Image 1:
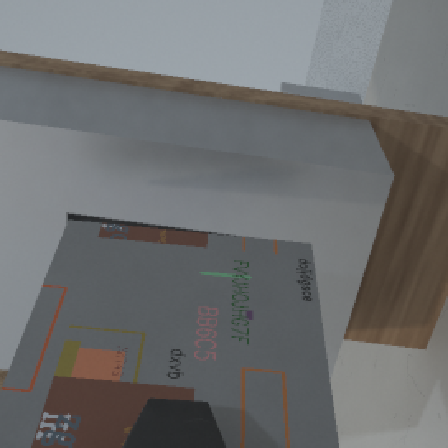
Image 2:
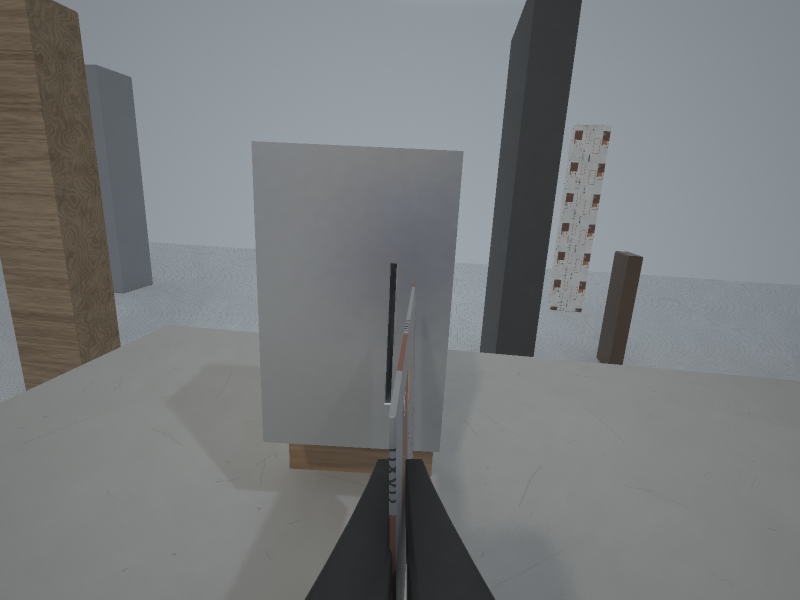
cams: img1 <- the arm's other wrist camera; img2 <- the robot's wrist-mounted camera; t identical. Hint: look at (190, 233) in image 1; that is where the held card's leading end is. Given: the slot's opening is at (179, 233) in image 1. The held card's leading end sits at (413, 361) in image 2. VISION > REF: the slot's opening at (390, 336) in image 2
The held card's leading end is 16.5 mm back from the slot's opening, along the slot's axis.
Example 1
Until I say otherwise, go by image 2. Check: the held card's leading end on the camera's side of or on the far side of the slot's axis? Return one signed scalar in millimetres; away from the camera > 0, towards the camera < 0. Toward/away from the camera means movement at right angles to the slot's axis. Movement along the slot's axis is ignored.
2
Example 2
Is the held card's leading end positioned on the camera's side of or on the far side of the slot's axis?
Far side
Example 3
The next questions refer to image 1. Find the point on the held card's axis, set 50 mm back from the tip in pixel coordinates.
(172, 378)
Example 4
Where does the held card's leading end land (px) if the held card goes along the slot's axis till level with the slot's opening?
(193, 201)
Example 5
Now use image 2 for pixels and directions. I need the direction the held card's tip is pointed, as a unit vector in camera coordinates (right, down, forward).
[0.07, -0.24, 0.97]
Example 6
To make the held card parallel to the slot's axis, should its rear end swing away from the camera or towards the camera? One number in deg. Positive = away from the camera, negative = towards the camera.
1
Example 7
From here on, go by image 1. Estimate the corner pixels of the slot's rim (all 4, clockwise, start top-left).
(67, 214), (289, 243), (287, 251), (67, 222)
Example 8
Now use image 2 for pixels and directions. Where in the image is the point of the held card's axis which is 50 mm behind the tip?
(405, 445)
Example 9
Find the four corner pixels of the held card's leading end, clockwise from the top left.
(412, 287), (415, 287), (414, 429), (411, 429)
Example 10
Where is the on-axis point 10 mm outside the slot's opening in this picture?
(389, 346)
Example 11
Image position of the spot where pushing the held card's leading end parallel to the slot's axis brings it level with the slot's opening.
(413, 344)
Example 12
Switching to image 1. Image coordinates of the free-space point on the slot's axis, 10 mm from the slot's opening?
(177, 252)
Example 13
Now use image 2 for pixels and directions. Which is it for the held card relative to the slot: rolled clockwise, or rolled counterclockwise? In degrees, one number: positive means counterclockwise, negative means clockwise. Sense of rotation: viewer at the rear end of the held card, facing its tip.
3
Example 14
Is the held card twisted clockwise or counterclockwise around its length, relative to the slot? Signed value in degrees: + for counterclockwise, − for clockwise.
3
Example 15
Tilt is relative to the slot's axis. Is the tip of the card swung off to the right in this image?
Yes.
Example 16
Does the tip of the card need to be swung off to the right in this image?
No.
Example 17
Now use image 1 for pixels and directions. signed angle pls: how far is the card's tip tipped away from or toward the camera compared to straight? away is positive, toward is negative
-2°
